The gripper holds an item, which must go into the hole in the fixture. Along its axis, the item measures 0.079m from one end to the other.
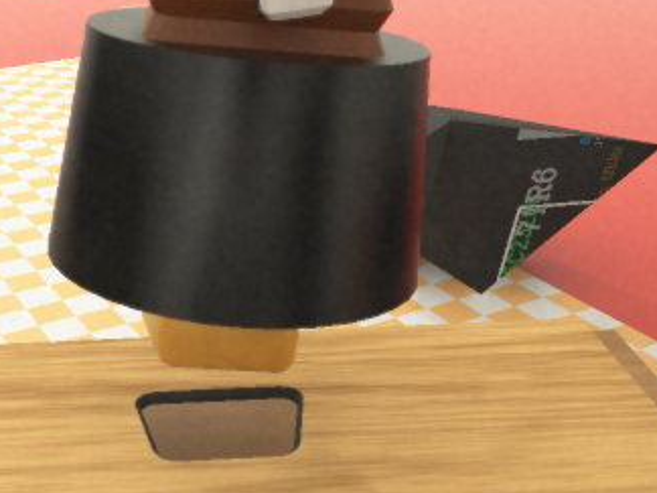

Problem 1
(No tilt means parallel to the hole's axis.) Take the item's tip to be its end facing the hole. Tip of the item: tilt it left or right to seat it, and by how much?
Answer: Right by 5°
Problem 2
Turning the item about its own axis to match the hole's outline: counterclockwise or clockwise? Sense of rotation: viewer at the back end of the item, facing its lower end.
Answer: counterclockwise
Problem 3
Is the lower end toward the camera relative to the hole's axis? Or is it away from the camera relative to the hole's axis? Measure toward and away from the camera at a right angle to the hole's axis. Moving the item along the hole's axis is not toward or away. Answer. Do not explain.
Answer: away
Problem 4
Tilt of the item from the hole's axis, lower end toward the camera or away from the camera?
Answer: toward
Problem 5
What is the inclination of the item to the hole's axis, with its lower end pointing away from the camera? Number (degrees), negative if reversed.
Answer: -3
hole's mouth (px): (222, 422)
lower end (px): (222, 344)
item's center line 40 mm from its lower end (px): (256, 55)
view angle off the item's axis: 63°
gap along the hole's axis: 12.3 mm
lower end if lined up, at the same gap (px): (223, 354)
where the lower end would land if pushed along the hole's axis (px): (222, 412)
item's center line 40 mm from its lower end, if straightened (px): (225, 58)
